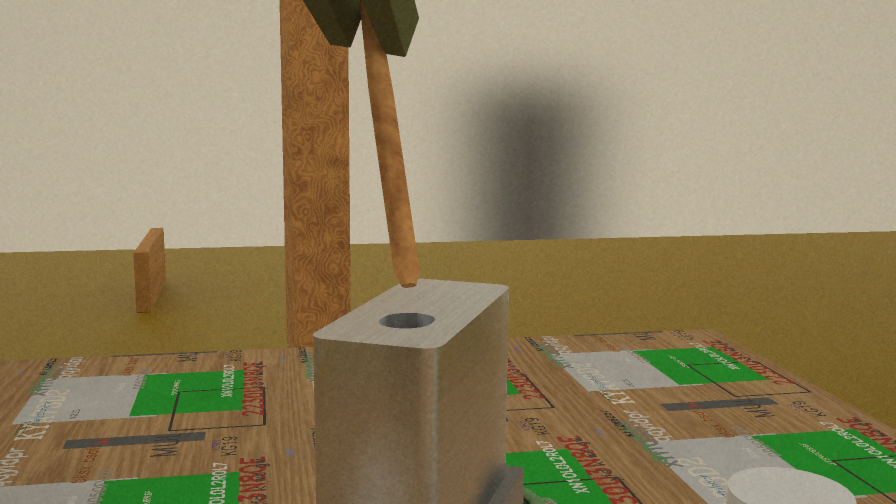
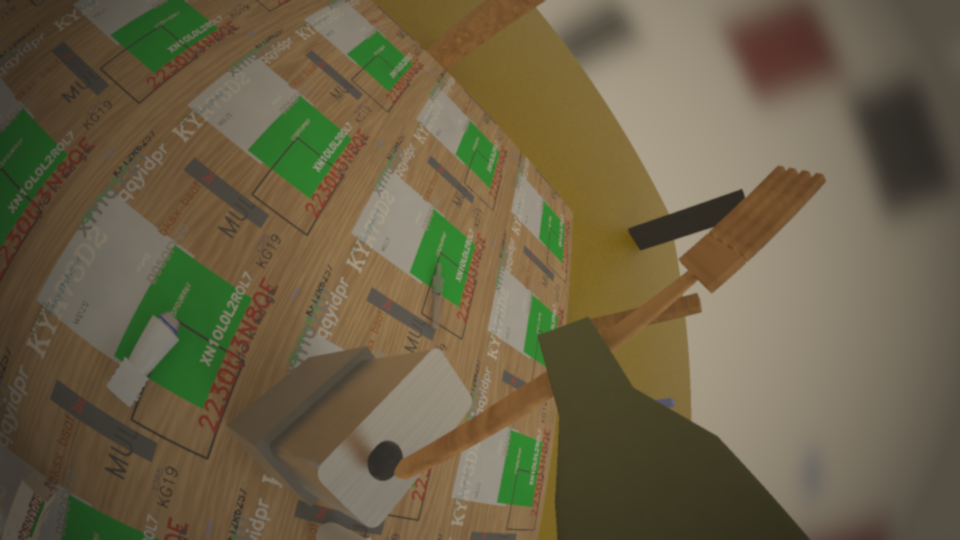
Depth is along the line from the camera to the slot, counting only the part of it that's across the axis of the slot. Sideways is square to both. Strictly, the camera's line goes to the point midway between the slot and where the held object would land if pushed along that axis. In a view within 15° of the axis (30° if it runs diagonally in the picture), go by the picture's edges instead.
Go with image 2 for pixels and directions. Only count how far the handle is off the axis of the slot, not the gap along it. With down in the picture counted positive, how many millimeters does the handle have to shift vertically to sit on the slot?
-3 mm
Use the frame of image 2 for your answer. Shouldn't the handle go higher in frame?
Yes
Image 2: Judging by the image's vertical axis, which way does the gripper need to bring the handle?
Up
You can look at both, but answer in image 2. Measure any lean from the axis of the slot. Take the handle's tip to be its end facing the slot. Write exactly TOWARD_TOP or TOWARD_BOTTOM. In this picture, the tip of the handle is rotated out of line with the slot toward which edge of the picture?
TOWARD_BOTTOM
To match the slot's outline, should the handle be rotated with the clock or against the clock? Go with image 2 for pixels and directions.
with
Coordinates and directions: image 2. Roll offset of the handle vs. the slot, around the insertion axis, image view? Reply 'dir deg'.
ccw 4
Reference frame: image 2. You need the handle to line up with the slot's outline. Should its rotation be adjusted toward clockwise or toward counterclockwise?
It should be adjusted toward clockwise.
